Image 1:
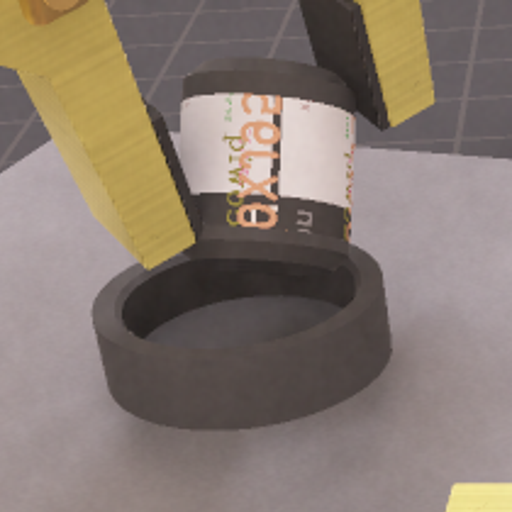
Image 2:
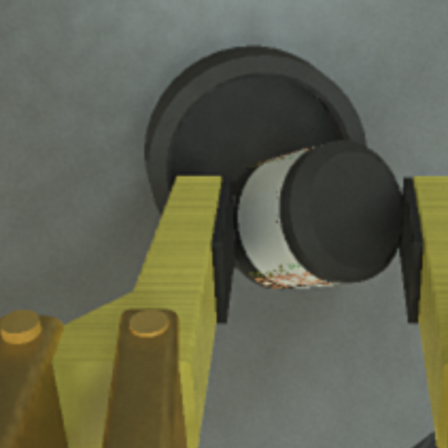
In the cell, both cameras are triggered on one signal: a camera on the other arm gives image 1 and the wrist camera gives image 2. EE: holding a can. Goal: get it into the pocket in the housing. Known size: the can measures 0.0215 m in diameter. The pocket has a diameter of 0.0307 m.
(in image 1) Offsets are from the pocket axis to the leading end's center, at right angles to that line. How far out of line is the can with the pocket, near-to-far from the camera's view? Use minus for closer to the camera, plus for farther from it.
-8 mm
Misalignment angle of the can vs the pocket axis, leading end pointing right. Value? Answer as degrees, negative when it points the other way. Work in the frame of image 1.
-12.3
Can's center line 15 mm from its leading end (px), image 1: [267, 147]
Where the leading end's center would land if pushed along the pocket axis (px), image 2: [263, 214]
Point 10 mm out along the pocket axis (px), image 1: [225, 220]
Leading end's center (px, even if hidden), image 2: [270, 226]
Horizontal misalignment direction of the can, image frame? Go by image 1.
right
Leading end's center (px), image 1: [262, 267]
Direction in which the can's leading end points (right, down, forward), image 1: [-0.05, 1.00, 0.05]
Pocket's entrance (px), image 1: [238, 291]
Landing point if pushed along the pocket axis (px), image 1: [270, 313]
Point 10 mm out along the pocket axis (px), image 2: [272, 183]
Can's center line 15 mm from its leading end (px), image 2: [321, 216]
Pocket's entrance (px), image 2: [261, 166]
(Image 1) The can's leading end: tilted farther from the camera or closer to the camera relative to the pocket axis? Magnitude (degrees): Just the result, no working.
30.0° closer
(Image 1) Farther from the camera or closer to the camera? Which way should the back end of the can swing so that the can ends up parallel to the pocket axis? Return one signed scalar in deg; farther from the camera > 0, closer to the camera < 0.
-30.0
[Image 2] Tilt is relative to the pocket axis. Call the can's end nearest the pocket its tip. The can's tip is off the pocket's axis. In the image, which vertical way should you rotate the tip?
Up
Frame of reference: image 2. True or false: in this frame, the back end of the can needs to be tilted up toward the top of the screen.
False
